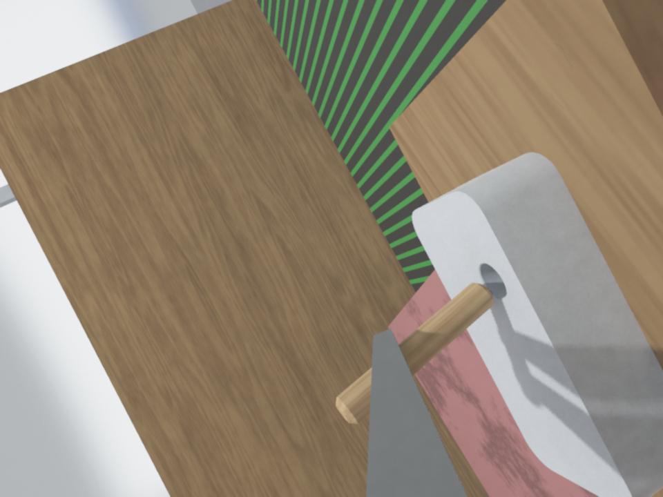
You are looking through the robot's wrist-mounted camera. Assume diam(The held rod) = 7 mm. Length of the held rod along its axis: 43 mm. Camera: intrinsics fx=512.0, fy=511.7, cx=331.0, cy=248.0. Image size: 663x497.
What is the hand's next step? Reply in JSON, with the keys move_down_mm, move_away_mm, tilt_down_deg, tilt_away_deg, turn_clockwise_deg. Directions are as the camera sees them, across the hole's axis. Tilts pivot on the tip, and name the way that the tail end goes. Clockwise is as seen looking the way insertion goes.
{"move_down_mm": -1.2, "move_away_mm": -3.1, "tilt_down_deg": -9, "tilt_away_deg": 2, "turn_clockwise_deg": 0}
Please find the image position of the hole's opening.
[492, 281]
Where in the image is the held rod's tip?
[484, 291]
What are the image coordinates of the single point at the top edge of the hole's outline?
[481, 264]
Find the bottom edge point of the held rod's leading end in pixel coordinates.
[491, 299]
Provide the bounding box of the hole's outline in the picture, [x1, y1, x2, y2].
[479, 263, 505, 298]
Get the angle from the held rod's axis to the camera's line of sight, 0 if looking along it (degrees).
65 deg
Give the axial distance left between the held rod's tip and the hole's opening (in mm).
1.5 mm
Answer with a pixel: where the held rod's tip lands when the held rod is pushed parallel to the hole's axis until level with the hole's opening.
[490, 288]
